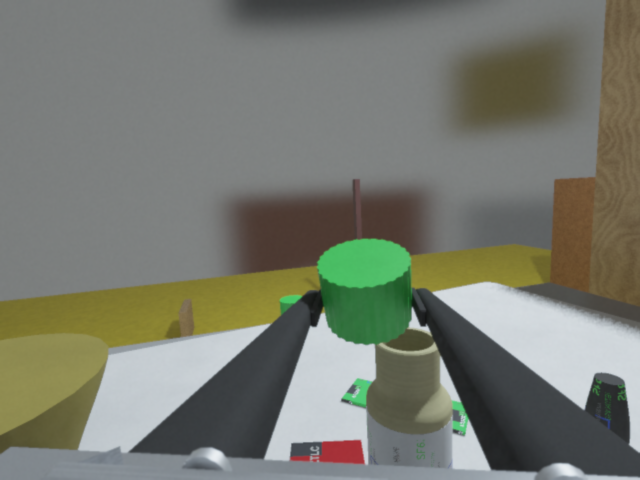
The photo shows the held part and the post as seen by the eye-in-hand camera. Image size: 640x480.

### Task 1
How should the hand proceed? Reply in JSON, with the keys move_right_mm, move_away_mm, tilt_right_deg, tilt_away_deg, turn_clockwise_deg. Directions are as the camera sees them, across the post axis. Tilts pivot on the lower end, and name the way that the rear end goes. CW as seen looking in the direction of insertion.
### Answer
{"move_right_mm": 15.2, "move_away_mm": 13.1, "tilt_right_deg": 1, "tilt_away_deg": 19, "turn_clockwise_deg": 0}
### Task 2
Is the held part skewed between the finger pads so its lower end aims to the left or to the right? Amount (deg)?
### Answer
2.6 degrees right
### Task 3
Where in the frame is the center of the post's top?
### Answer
(406, 339)
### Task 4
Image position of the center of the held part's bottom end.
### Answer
(368, 314)
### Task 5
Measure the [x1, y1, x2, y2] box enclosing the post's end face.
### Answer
[375, 326, 439, 353]
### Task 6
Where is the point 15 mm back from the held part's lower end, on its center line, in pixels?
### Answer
(365, 282)
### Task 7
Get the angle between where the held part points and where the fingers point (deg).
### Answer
71.3
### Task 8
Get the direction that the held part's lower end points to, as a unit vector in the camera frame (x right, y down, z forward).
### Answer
[0.14, 0.88, 0.45]
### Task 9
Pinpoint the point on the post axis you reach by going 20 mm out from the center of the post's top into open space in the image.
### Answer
(405, 293)
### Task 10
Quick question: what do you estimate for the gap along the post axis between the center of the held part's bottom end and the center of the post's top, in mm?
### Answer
16
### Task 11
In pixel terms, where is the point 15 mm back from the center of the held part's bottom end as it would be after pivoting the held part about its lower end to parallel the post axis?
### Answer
(366, 276)
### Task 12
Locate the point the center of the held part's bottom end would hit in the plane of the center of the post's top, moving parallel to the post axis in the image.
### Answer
(369, 352)
